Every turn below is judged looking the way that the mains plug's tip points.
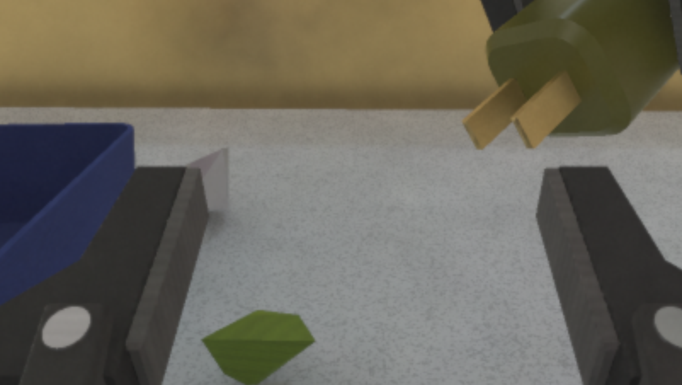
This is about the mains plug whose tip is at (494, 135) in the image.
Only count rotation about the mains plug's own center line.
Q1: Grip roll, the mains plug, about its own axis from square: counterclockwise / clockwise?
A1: clockwise

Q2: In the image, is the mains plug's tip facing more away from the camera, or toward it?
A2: toward

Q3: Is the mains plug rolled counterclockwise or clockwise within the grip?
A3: clockwise
